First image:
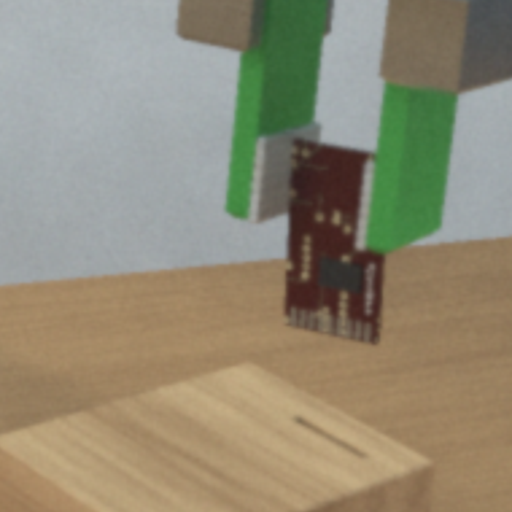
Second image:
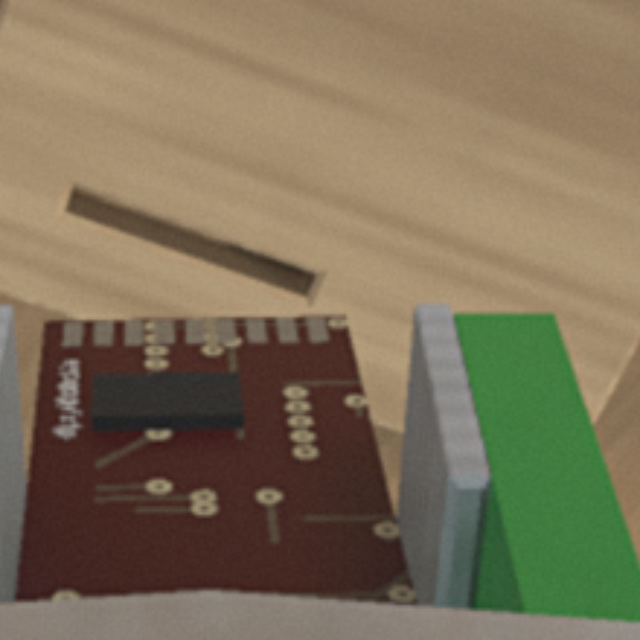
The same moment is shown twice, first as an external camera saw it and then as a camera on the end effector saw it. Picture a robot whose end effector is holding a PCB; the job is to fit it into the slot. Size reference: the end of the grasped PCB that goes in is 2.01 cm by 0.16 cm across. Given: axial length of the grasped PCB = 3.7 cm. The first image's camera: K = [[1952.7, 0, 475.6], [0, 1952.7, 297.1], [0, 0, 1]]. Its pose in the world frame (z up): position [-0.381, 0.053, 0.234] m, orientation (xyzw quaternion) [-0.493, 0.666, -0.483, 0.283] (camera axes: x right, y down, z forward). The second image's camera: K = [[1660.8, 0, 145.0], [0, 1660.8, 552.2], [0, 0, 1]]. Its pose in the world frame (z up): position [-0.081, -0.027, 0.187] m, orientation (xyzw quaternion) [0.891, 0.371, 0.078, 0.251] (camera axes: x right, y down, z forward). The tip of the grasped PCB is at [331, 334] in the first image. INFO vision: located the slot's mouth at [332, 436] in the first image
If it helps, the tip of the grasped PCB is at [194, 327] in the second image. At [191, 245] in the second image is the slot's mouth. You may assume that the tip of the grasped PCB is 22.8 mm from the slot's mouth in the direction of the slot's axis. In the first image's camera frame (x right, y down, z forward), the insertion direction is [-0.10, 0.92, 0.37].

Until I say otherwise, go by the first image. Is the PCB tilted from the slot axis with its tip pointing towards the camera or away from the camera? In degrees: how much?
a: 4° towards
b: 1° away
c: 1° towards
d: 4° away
a
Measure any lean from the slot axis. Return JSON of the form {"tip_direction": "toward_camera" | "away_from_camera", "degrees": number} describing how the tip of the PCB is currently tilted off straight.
{"tip_direction": "toward_camera", "degrees": 4}
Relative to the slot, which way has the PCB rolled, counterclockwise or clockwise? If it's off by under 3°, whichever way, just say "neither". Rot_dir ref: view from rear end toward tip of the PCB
Counterclockwise
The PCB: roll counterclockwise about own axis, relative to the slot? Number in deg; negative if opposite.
20
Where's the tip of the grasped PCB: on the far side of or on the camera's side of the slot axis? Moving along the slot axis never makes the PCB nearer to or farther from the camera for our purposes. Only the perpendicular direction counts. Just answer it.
Camera's side
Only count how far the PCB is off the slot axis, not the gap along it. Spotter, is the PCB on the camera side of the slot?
Yes
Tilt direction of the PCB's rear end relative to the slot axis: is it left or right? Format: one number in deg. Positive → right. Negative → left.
-1
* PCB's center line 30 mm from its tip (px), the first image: [339, 184]
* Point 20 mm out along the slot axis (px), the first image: [339, 344]
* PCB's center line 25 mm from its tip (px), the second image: [208, 528]
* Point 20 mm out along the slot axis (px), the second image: [184, 345]
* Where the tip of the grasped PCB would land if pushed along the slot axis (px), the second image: [201, 215]
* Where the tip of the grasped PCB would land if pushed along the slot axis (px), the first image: [323, 439]
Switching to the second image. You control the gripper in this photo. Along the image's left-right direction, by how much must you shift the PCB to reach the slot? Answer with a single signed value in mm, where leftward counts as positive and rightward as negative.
+0.6 mm
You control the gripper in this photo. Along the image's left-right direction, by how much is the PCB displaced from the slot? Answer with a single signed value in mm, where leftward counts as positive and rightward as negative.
-0.6 mm
